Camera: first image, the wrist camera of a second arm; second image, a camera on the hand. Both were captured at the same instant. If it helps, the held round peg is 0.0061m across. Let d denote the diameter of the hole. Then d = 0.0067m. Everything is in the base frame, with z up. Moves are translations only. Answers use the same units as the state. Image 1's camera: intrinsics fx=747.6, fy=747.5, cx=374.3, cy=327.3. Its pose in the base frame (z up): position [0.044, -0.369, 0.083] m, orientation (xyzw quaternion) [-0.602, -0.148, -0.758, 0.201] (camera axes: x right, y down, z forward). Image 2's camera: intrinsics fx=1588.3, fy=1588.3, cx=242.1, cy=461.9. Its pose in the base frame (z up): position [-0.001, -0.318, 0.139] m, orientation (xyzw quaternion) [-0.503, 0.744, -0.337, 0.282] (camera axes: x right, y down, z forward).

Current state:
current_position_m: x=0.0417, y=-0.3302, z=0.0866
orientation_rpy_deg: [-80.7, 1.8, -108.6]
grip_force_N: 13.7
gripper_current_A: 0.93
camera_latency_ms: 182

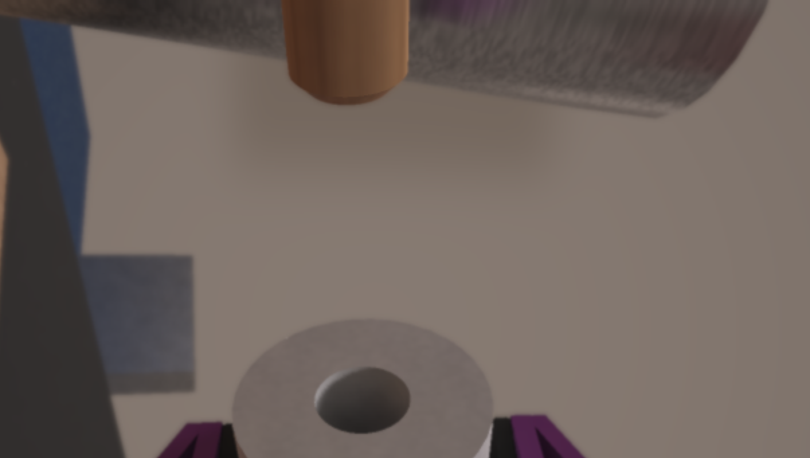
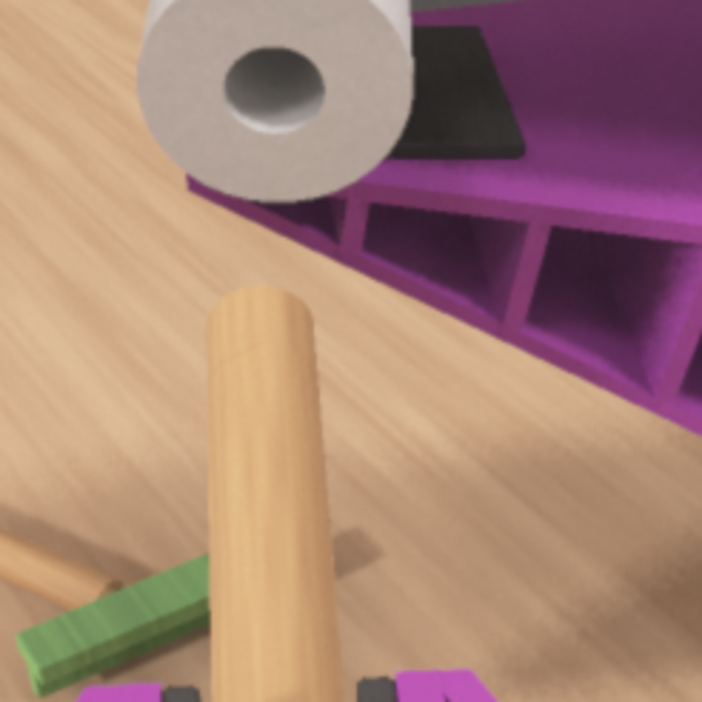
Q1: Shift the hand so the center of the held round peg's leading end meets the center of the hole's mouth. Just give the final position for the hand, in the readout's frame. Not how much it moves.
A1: x=0.0620, y=-0.3389, z=0.0900
